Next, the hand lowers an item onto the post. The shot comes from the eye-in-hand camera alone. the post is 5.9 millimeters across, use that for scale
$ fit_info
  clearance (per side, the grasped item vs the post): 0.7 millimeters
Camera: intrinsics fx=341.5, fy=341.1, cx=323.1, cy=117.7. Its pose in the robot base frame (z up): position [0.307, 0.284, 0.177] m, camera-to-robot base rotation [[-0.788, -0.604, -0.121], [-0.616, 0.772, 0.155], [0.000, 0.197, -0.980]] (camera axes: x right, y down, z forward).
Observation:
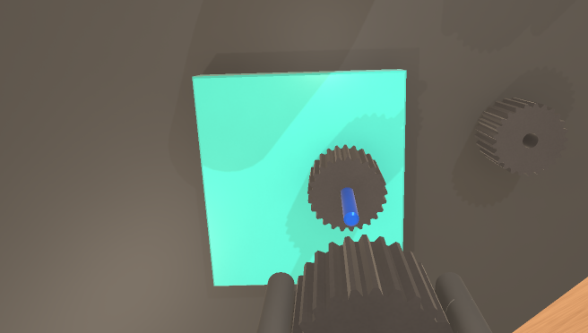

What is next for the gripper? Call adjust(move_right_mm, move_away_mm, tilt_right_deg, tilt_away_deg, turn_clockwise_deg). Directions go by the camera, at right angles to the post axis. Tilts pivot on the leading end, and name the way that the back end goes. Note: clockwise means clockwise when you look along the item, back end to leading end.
adjust(0.4, -0.2, 0, 0, 0)
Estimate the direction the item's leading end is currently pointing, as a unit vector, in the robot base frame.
[0.00, 0.00, -1.00]
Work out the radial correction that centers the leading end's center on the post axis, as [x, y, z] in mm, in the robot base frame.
[-0.1, -0.4, 0.0]
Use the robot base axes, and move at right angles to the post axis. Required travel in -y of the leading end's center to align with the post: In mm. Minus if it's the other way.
0.4
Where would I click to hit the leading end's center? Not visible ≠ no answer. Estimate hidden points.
[362, 296]
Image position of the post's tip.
[351, 220]
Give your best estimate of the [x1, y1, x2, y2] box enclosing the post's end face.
[346, 215, 357, 225]
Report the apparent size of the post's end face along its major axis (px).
11 px
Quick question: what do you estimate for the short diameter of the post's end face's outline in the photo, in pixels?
10 px
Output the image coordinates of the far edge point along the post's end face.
[352, 225]
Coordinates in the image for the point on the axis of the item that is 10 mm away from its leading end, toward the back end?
[367, 326]
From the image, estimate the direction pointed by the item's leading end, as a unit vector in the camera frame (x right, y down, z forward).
[0.00, -0.20, 0.98]
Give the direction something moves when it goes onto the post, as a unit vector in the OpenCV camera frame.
[0.00, -0.20, 0.98]
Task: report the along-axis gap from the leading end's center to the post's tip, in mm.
40.7 mm
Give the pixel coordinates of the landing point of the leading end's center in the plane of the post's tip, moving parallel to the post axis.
[350, 220]
